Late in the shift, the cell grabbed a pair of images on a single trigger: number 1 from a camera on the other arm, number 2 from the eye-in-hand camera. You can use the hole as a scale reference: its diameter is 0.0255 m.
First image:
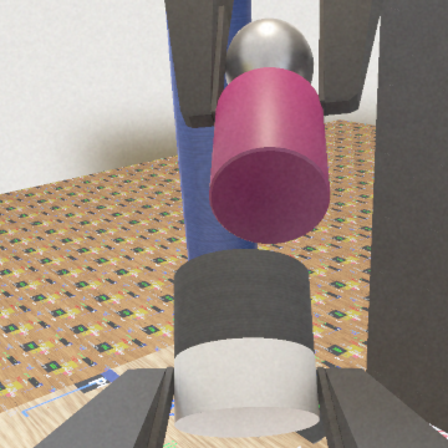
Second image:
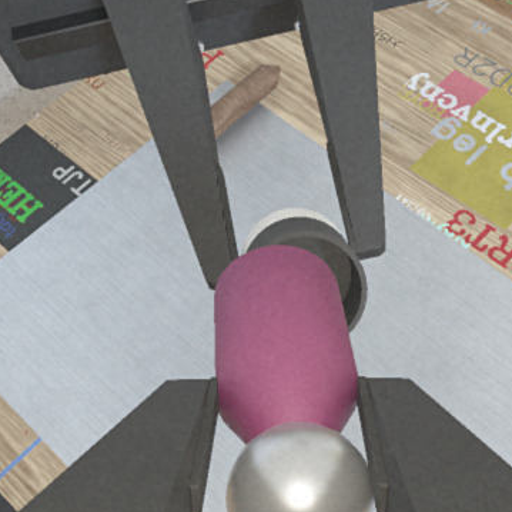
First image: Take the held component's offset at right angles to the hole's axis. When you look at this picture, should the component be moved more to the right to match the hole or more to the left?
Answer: left
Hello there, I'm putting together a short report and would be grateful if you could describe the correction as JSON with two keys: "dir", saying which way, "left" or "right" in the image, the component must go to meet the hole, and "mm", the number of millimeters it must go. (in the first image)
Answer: {"dir": "left", "mm": 6.6}
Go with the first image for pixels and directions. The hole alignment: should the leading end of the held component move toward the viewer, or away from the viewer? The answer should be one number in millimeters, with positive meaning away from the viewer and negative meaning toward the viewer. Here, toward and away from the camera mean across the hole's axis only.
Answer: 4.6
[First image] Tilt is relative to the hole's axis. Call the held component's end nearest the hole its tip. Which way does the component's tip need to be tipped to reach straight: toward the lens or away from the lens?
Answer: Away from the lens, by 20°.
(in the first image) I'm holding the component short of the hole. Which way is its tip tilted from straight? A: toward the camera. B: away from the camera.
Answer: A
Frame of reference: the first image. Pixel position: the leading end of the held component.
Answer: (269, 200)
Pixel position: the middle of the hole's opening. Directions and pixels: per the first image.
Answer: (241, 279)
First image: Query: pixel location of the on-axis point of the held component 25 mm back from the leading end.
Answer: (269, 129)
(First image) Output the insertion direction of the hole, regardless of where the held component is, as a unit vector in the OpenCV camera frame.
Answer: [0.05, 0.96, -0.29]
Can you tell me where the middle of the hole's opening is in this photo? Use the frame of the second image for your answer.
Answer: (305, 293)
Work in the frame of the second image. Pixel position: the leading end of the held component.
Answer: (276, 298)
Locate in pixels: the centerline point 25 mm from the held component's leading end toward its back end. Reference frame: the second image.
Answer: (286, 380)
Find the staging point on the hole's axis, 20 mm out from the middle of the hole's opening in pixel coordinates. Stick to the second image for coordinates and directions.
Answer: (314, 320)
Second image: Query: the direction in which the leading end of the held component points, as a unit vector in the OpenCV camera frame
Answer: [-0.09, -0.67, 0.74]
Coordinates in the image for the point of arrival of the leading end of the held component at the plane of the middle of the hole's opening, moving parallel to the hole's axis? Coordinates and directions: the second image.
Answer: (272, 279)
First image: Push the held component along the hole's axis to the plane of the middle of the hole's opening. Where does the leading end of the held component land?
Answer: (273, 268)
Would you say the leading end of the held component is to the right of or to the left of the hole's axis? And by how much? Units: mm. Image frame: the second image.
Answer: 6.1 mm left
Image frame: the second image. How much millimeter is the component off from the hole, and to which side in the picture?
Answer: 6.1 mm to the left
